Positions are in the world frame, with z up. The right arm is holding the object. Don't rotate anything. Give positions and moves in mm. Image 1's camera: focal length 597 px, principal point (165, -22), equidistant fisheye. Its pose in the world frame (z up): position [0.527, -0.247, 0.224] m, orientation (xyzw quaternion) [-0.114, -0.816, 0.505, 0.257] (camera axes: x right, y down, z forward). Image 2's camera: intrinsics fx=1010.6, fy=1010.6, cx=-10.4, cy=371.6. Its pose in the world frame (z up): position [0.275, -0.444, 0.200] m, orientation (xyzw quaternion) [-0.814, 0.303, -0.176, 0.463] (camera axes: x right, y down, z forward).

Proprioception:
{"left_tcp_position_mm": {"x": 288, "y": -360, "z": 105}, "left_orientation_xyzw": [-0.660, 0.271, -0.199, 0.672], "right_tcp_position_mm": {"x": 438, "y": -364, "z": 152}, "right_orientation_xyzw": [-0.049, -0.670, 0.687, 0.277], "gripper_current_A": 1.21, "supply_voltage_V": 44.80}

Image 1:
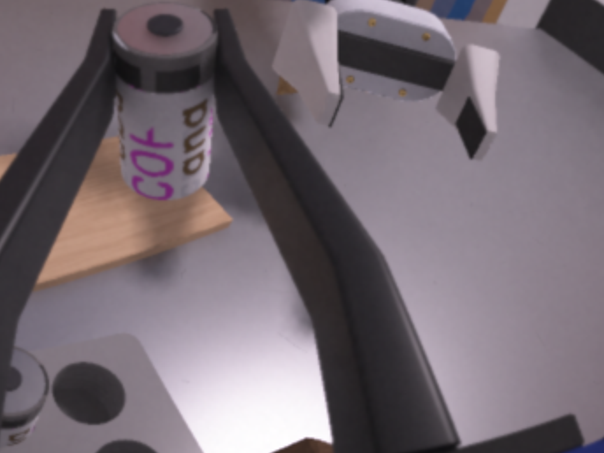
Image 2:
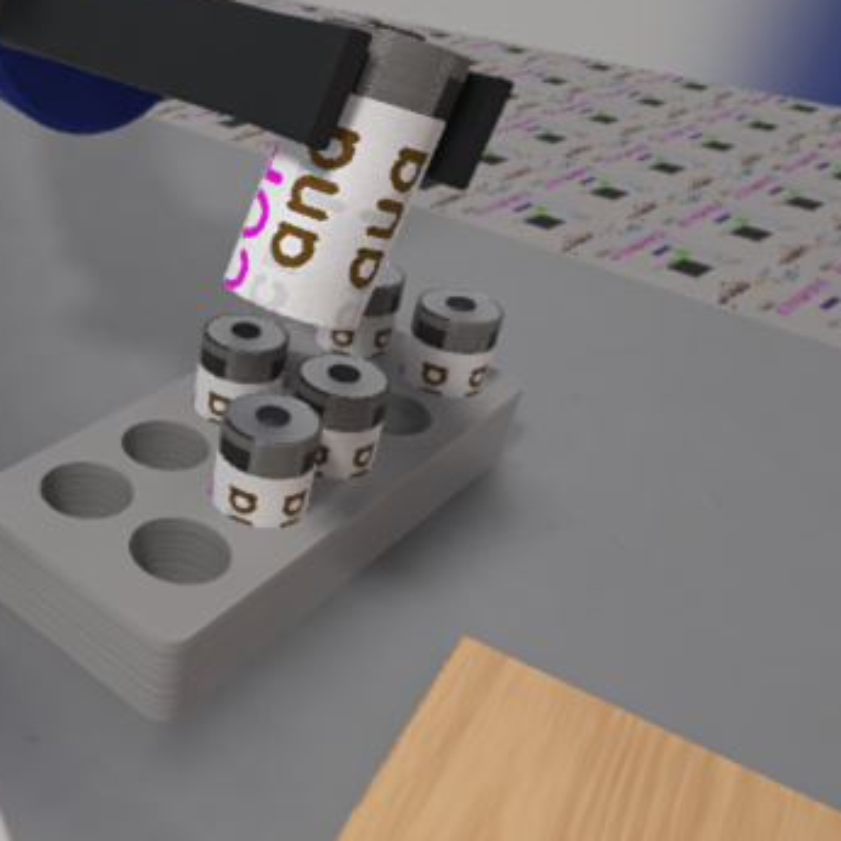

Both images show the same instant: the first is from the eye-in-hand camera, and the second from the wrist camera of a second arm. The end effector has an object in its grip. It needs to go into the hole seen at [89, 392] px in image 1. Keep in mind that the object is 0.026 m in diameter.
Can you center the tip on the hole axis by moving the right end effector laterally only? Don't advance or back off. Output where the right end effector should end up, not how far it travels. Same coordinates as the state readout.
{"x": 453, "y": -336, "z": 152}
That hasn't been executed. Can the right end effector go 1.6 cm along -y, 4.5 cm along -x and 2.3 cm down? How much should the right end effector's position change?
{"x": -45, "y": -16, "z": -23}
